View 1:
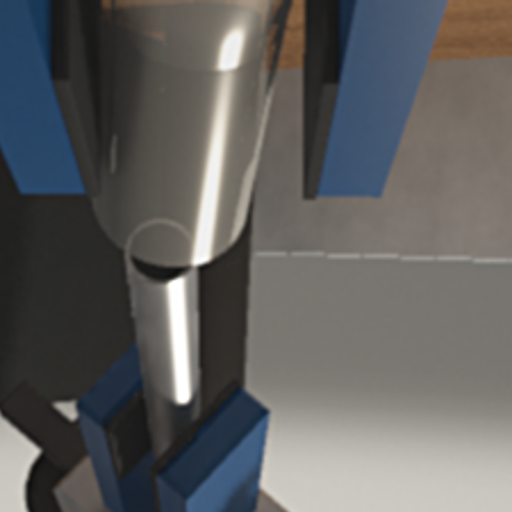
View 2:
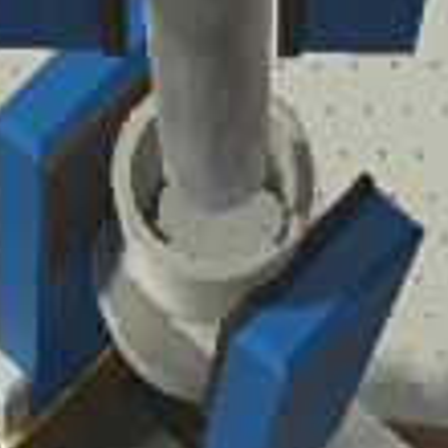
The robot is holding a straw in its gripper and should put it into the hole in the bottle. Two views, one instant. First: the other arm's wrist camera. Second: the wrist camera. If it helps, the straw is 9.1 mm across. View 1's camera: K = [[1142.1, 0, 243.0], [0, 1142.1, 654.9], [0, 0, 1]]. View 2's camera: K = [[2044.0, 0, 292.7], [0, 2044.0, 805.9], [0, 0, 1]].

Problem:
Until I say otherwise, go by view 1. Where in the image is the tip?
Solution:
[160, 251]
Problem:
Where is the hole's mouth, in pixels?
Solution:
[169, 201]
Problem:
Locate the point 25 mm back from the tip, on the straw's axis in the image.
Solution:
[167, 338]
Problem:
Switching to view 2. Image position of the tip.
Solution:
[215, 161]
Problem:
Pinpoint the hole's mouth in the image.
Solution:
[213, 176]
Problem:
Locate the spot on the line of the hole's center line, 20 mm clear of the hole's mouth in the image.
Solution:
[213, 129]
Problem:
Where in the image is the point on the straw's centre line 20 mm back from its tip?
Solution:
[211, 72]
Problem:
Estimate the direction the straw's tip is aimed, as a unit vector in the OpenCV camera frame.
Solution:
[-0.02, 0.03, 1.00]
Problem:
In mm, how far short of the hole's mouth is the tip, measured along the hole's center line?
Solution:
9.7 mm
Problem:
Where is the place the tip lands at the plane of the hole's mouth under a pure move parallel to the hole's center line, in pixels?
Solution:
[215, 182]
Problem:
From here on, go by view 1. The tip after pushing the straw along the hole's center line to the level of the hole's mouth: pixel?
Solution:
[165, 203]
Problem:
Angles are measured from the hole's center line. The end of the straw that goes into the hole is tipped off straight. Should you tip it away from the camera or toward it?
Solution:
away
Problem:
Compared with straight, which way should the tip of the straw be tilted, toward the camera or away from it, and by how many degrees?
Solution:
Away from the camera, 6°
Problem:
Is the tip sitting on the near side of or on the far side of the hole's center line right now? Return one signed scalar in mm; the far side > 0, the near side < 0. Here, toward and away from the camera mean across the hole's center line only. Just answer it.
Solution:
-0.4
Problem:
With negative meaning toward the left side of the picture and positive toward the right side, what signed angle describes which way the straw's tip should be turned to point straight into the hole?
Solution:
+6°
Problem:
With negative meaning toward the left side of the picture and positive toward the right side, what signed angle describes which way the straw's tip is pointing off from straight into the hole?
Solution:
-6°
